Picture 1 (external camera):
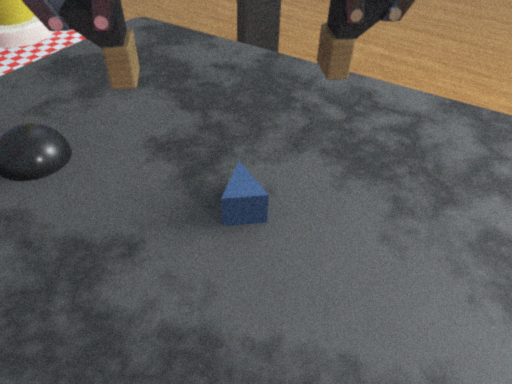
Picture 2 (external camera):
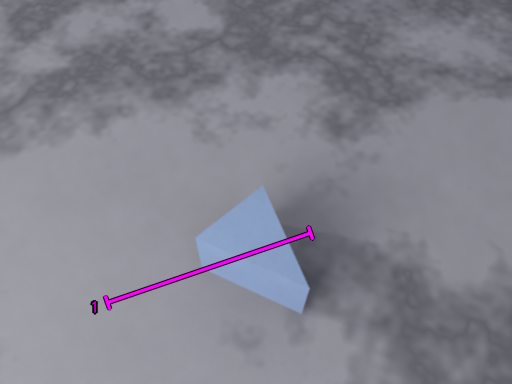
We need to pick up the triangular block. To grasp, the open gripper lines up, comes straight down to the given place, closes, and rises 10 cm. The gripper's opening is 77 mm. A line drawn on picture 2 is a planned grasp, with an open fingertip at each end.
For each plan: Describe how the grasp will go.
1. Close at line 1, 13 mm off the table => It's held firmly, and lifts cleanly.
